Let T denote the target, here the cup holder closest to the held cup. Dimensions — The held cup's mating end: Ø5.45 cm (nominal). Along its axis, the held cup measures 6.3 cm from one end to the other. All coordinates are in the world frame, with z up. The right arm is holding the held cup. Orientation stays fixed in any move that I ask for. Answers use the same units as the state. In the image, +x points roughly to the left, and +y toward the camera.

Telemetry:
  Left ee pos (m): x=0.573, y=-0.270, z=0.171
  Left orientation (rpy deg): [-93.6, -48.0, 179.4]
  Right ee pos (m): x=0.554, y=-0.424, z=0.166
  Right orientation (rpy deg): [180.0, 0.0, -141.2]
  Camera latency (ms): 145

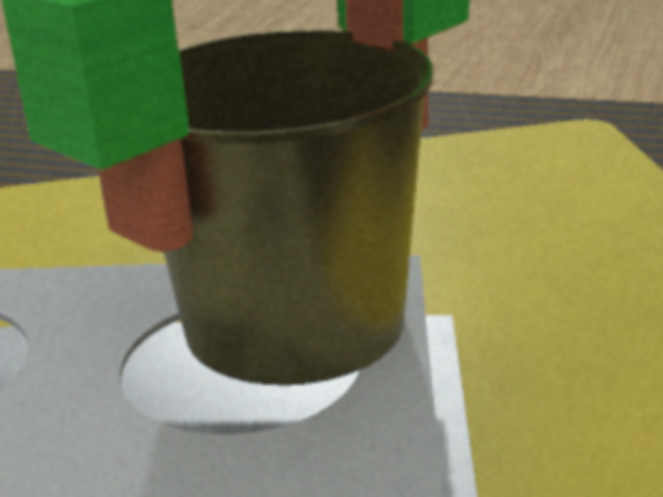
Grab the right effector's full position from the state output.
x=0.554, y=-0.424, z=0.166
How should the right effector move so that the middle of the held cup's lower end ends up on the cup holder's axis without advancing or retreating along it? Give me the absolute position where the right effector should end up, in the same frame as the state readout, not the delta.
x=0.568, y=-0.410, z=0.166
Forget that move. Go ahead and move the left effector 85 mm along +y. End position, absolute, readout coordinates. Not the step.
x=0.573, y=-0.185, z=0.171
